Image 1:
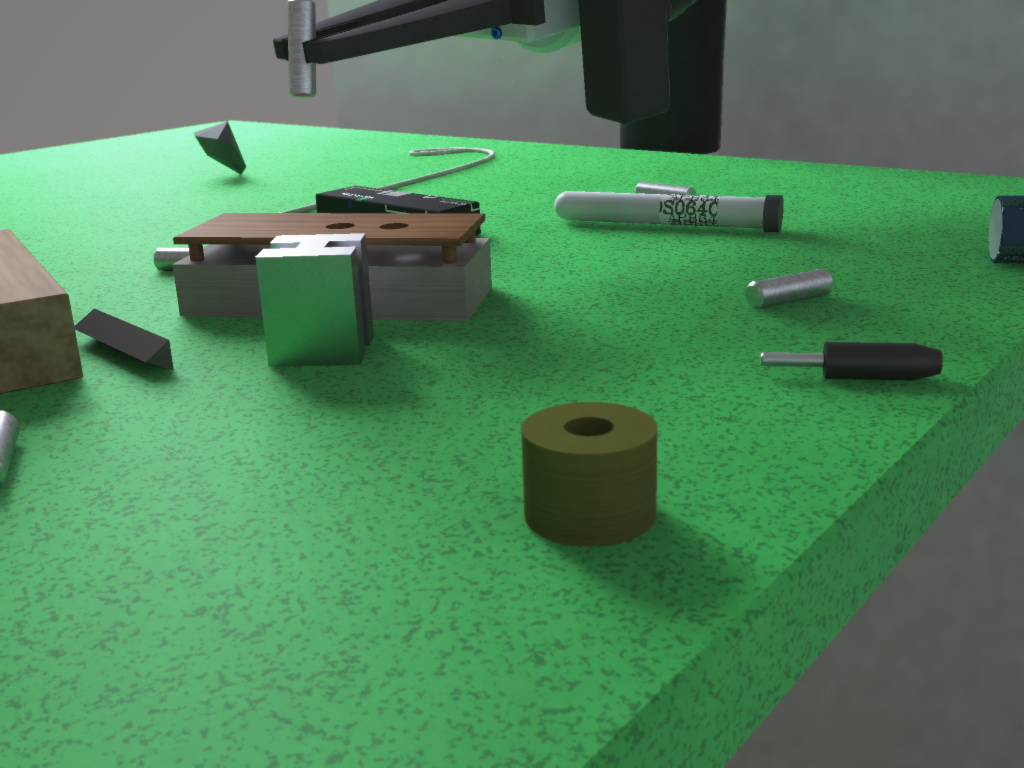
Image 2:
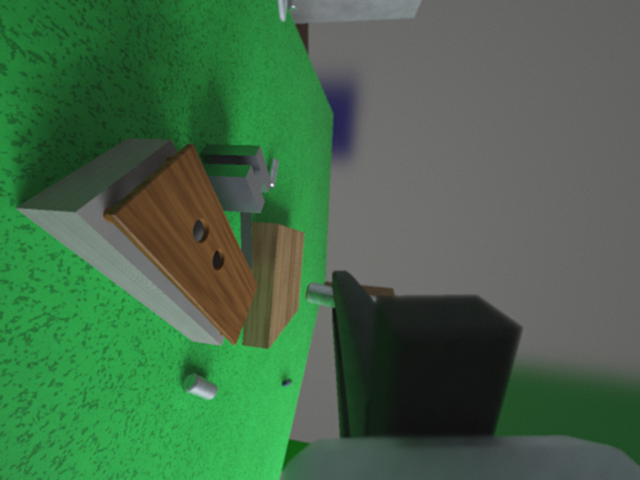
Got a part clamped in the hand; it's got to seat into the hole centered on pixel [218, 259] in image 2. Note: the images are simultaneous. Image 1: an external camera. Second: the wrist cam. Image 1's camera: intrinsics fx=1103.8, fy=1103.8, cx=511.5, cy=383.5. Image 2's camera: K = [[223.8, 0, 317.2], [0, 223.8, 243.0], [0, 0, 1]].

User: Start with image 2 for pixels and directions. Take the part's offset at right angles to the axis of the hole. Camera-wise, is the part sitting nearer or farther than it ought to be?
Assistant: farther

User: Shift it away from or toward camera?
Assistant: Toward

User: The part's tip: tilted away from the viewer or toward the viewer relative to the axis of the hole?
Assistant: Away

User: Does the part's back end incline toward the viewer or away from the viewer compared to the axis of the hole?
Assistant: Toward

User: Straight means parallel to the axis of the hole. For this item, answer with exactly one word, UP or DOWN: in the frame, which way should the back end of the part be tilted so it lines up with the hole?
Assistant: UP
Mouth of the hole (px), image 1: (340, 226)
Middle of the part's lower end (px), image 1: (302, 96)
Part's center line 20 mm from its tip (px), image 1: (302, 38)
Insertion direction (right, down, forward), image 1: [0.04, 0.94, 0.35]
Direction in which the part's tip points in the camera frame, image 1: [-0.03, 0.98, 0.20]
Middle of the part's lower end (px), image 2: (308, 291)
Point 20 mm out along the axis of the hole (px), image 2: (257, 263)
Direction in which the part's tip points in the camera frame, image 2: [-0.95, -0.17, 0.26]
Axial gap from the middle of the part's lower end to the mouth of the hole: 45 mm
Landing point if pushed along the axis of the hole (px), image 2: (222, 282)
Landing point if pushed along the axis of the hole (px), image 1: (314, 222)

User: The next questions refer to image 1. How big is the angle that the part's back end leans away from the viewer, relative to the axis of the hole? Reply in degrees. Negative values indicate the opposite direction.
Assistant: 7.9

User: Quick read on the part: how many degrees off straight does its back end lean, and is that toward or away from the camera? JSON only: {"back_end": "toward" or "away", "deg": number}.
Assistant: {"back_end": "away", "deg": 7.9}
